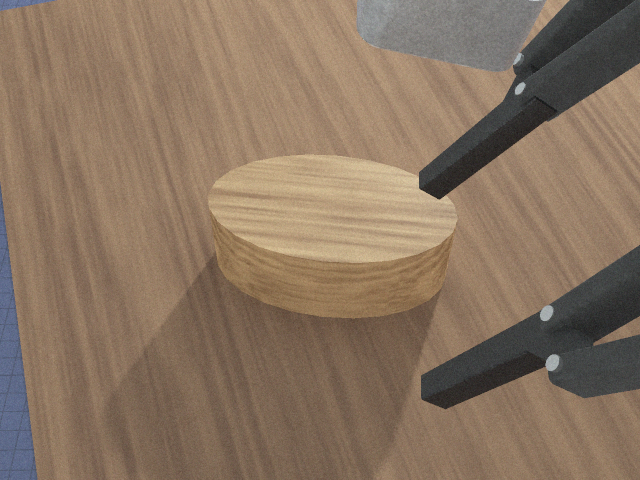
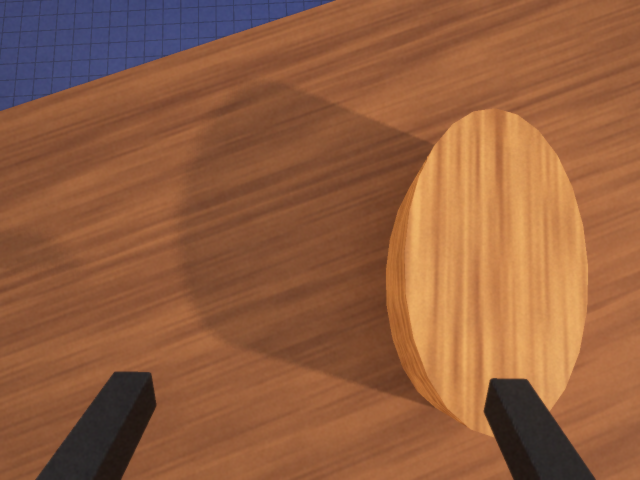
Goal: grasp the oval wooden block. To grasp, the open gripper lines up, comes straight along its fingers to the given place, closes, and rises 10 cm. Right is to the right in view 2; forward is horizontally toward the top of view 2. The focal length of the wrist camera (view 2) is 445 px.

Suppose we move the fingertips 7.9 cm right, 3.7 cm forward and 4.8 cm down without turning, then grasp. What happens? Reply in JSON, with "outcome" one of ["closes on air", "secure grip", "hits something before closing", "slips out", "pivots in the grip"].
{"outcome": "hits something before closing"}

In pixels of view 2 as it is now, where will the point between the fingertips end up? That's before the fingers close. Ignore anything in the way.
(539, 267)

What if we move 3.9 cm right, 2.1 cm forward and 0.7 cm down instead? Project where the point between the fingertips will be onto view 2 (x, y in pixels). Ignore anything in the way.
(468, 304)

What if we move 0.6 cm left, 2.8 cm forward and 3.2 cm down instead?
(300, 288)

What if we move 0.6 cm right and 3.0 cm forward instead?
(345, 266)

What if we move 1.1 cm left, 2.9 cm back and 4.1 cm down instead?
(283, 475)

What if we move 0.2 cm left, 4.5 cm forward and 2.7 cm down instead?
(314, 231)

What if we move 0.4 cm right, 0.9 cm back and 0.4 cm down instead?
(338, 431)

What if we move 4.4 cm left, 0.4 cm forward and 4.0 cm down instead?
(183, 363)
